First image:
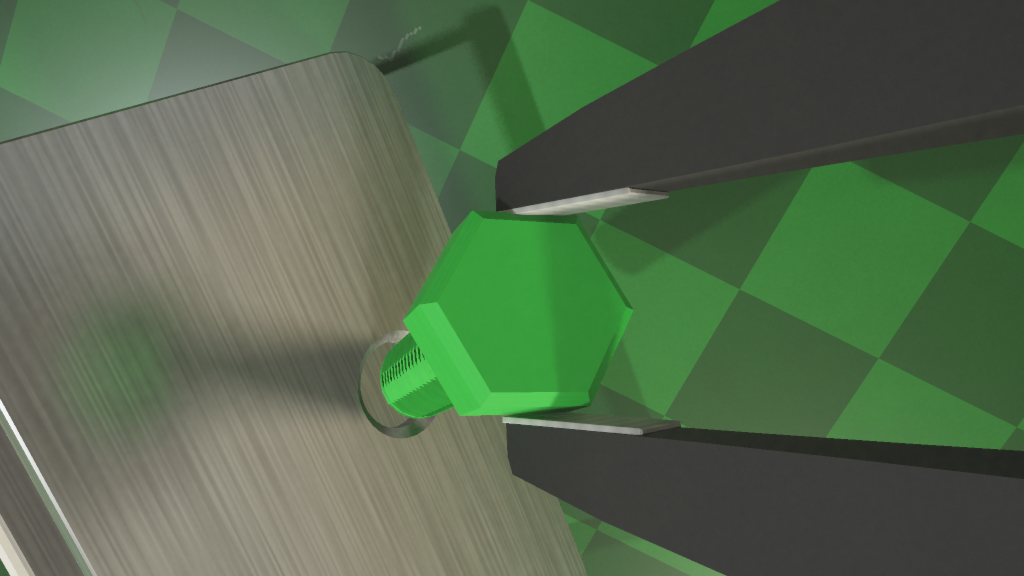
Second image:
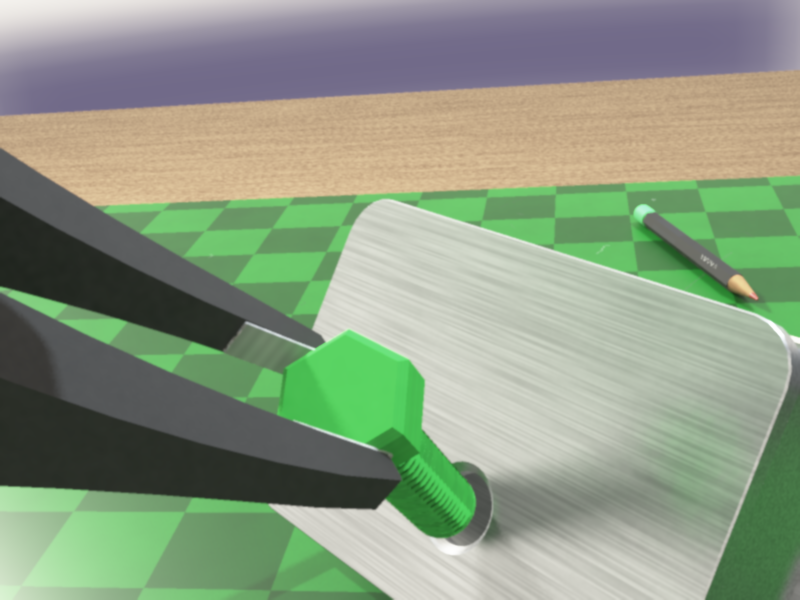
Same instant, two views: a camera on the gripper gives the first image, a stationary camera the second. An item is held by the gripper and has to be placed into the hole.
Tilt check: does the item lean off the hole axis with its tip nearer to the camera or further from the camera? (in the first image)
Further
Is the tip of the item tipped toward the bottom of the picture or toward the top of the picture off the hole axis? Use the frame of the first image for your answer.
Down
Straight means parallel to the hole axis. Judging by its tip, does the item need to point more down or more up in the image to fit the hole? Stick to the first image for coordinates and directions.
up
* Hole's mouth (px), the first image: [402, 384]
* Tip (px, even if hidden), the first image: [418, 378]
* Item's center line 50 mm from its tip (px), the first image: [497, 328]
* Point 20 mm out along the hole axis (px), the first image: [469, 380]
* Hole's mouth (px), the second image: [457, 507]
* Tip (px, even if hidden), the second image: [443, 505]
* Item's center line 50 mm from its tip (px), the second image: [367, 427]
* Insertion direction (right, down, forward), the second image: [0.70, 0.26, 0.67]
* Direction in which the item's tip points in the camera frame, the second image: [0.33, 0.46, 0.83]
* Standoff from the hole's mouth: 5.8 mm
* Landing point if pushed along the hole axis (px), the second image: [460, 509]
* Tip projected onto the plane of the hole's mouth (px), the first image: [400, 379]
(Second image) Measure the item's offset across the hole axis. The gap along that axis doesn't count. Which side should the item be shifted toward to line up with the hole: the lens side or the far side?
the far side
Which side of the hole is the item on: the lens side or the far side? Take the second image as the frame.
the lens side
